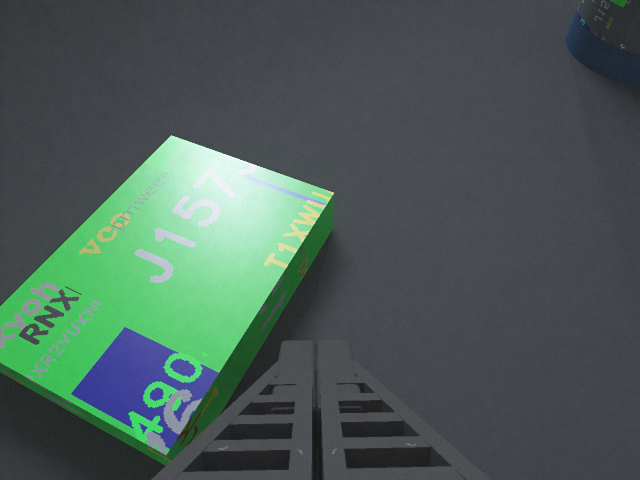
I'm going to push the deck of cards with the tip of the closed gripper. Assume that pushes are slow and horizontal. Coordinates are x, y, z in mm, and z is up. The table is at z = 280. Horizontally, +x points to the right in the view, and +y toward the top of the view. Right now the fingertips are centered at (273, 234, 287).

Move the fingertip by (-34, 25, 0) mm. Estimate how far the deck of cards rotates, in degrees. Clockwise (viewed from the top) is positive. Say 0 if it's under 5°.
0

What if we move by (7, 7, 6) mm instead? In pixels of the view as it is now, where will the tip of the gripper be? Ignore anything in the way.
(341, 335)

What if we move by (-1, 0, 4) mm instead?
(311, 362)

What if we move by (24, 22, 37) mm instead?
(409, 225)
